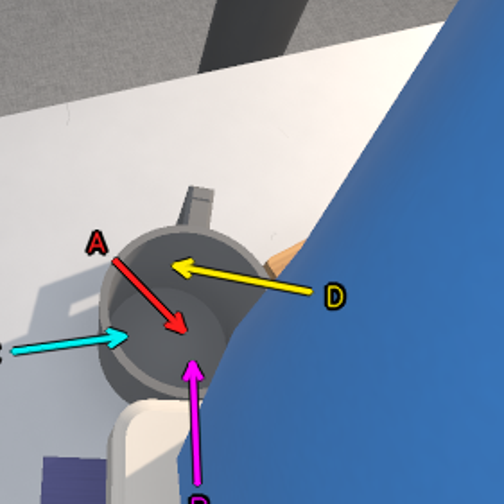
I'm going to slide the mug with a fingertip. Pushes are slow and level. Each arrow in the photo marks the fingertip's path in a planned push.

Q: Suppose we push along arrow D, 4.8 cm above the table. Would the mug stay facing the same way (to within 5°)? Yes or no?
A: No
